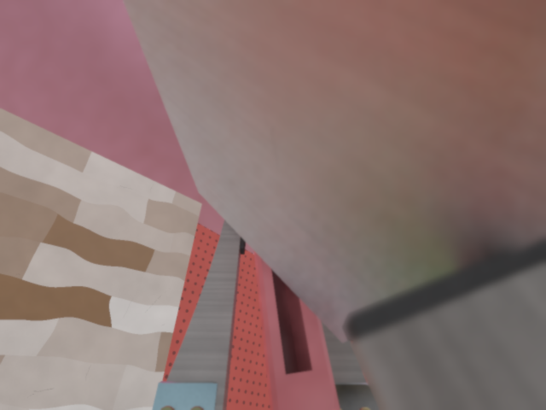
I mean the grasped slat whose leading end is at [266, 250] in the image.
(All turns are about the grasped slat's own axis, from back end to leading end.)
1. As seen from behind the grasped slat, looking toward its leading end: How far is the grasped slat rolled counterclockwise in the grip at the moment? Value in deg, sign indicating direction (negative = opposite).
24
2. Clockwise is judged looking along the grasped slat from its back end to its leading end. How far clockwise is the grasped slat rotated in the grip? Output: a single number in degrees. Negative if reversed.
-24
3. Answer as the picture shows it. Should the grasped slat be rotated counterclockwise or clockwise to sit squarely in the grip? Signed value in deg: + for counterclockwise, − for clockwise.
-24
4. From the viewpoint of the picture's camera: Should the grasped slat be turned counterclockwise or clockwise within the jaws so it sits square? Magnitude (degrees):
Clockwise, 24°
